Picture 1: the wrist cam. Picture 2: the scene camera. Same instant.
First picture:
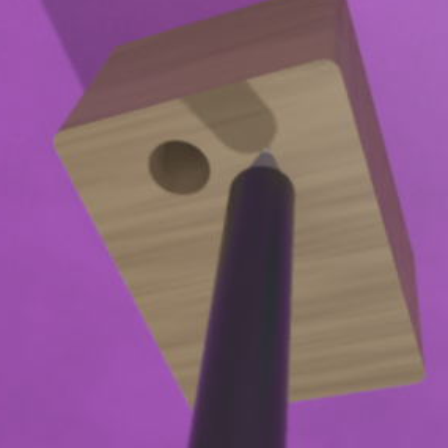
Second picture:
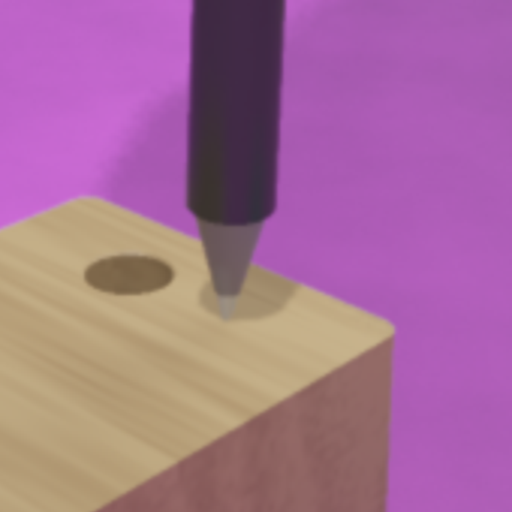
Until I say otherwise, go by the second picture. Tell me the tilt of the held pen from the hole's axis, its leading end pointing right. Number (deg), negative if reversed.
-1
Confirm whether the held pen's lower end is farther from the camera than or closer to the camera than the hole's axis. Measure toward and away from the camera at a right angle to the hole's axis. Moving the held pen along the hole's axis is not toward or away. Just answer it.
closer
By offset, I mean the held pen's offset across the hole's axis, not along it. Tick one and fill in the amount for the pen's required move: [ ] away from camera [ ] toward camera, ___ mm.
Away from camera, 11.4 mm
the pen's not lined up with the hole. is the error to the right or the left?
to the right
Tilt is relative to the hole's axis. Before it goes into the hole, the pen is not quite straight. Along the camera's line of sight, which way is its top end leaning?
Toward the camera
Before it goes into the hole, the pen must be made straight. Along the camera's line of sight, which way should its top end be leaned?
Away from the camera
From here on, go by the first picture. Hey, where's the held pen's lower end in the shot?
(266, 150)
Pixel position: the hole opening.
(178, 169)
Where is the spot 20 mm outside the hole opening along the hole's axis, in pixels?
(155, 232)
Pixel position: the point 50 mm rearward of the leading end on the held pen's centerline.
(246, 350)
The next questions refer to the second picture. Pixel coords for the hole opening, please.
(128, 272)
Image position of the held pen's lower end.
(226, 318)
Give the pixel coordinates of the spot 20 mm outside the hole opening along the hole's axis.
(129, 118)
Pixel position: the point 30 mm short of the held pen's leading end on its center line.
(235, 76)
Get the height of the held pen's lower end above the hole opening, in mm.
0.2 mm
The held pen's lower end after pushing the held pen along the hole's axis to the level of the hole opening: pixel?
(226, 319)
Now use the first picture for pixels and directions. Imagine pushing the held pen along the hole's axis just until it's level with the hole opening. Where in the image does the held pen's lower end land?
(266, 149)
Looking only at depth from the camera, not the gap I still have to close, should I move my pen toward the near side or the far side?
Toward the far side.
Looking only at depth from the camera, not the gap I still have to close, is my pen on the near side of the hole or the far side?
It's on the near side.
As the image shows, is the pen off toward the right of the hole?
Yes
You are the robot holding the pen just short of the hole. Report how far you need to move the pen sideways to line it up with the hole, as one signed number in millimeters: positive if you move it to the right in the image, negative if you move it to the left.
-13.7 mm
